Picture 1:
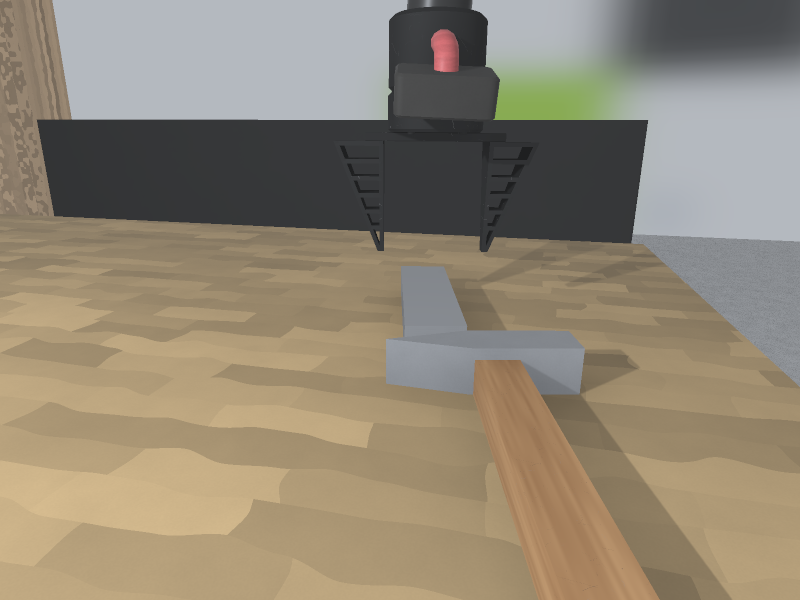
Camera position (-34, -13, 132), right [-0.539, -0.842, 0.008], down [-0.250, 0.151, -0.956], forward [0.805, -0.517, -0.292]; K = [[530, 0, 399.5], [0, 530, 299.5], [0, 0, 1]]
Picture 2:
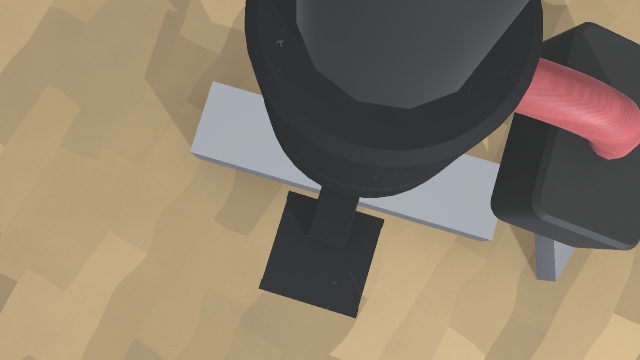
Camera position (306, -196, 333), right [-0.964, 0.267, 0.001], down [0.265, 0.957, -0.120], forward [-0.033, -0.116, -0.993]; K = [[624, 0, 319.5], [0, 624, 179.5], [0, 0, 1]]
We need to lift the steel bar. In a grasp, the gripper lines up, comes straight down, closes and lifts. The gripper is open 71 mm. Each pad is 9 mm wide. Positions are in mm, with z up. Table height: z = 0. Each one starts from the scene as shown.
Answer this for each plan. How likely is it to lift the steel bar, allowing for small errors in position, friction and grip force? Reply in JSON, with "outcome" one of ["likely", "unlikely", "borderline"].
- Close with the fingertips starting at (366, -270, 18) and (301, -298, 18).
{"outcome": "unlikely"}
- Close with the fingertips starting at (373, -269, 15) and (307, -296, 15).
{"outcome": "unlikely"}
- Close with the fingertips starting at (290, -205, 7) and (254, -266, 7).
{"outcome": "likely"}
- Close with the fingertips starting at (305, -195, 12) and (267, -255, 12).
{"outcome": "borderline"}
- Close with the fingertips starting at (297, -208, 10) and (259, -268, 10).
{"outcome": "likely"}
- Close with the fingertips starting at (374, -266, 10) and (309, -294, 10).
{"outcome": "unlikely"}
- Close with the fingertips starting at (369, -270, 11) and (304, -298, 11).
{"outcome": "unlikely"}
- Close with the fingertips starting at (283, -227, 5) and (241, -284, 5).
{"outcome": "unlikely"}
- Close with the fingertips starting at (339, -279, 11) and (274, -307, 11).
{"outcome": "unlikely"}
